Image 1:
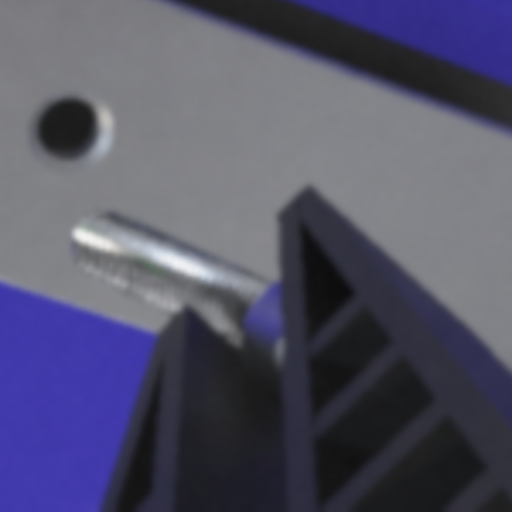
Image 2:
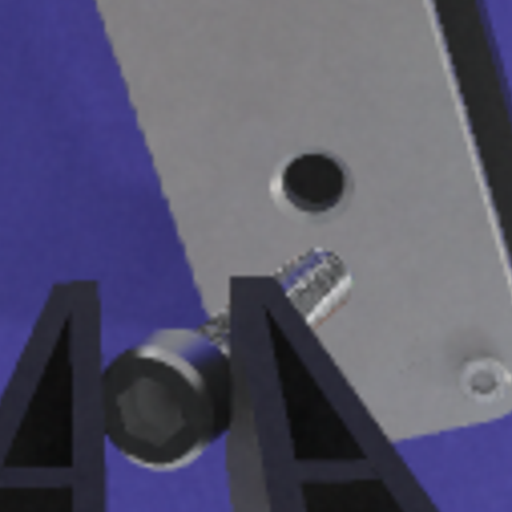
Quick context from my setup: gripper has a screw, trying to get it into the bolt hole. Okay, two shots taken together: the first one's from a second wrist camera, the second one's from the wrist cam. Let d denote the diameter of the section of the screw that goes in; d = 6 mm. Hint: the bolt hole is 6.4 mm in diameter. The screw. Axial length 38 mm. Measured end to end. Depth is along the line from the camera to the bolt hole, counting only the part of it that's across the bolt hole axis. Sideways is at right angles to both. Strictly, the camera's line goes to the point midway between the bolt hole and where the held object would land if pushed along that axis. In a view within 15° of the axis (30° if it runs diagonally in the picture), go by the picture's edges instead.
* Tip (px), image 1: (101, 242)
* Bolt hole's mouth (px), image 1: (71, 131)
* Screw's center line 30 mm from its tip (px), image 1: (277, 329)
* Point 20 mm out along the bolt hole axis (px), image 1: (110, 196)
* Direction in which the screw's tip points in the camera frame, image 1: [-0.46, 0.00, 0.89]
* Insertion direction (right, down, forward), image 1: [-0.22, -0.11, 0.97]
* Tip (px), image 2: (322, 278)
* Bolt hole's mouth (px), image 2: (312, 186)
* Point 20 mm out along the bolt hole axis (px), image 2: (292, 263)
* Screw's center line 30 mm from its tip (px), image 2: (194, 377)
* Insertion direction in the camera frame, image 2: [0.26, -0.42, 0.87]
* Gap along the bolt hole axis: 24 mm
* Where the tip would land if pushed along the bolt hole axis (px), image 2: (343, 183)
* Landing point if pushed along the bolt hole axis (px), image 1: (53, 159)
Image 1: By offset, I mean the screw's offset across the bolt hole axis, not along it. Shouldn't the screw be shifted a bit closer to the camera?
Yes
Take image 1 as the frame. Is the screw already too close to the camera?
No
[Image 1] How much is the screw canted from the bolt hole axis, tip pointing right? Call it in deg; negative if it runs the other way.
-16
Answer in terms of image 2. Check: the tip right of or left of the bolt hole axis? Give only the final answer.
Right
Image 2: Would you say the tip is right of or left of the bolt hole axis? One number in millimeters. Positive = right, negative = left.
+3
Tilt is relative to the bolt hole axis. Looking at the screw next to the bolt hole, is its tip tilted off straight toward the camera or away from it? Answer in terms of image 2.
Its tip is tilted off away from the camera.
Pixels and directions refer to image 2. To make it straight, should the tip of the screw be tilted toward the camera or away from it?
The tip should be tilted 5° toward the camera.
